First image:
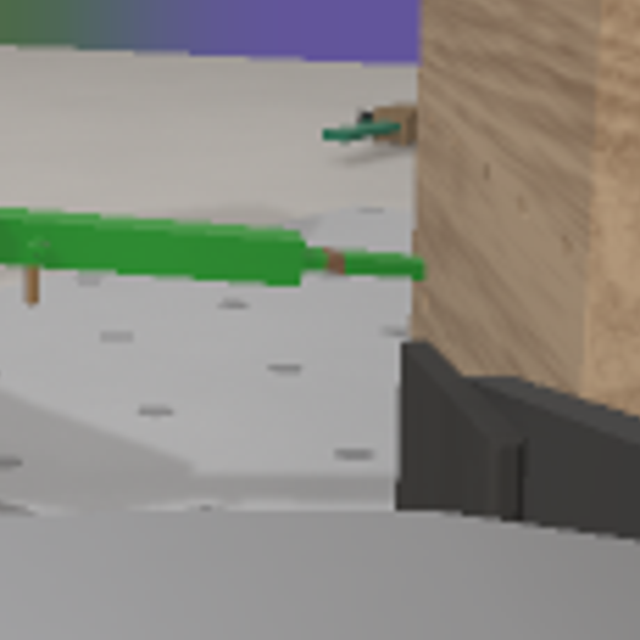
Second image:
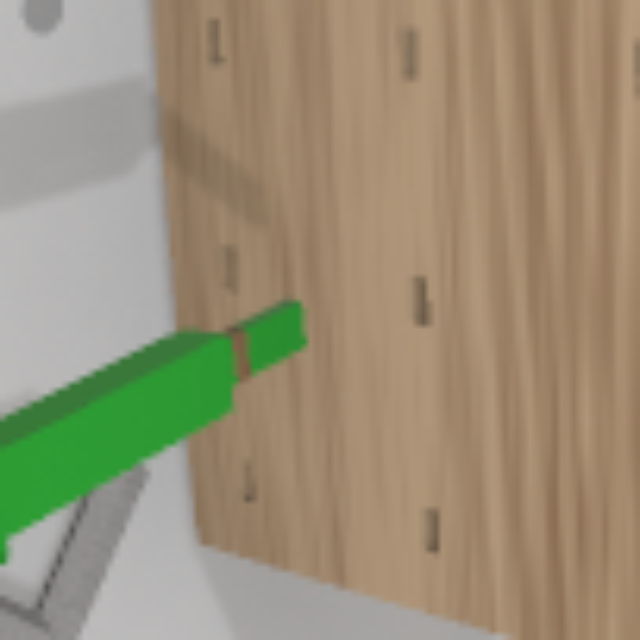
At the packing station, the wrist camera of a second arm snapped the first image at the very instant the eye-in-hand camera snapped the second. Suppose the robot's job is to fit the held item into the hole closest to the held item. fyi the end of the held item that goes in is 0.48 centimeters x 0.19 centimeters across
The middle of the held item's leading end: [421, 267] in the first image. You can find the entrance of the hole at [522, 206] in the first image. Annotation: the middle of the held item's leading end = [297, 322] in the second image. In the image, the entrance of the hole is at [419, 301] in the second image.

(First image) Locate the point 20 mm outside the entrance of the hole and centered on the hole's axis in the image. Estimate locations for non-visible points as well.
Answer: [339, 204]
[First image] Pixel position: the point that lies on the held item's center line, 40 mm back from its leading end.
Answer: [60, 240]
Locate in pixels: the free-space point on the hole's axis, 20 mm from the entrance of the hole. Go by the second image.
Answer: [286, 354]
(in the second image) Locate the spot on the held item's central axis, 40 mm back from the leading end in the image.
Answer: [5, 477]
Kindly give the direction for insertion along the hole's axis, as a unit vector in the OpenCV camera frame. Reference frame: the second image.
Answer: [0.56, -0.24, 0.79]
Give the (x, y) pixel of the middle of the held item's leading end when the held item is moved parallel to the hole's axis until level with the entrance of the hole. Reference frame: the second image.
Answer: [367, 295]
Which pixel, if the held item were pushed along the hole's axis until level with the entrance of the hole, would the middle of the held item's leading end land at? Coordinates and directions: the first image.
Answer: [520, 268]
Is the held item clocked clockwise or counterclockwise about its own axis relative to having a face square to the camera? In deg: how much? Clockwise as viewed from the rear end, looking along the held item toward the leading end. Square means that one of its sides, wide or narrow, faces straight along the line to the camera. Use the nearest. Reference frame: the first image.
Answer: Can't tell exactly from this view: somewhere between 39° clockwise and 21° counterclockwise. A closer look or another angle would help.
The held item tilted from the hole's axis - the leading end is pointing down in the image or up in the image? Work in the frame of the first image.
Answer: Down
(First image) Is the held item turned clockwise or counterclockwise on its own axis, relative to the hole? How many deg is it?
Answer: Unclear from this view: probably between 6° clockwise and 26° counterclockwise. I'd look again from closer, or from another side.
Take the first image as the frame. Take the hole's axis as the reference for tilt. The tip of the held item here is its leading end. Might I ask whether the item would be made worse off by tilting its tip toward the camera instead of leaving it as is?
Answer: No
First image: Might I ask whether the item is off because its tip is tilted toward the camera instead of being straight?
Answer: No
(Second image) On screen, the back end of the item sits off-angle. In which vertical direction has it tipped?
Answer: Down
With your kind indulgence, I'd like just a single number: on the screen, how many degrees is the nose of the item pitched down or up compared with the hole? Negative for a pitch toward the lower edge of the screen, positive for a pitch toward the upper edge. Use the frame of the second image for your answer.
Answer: +5°
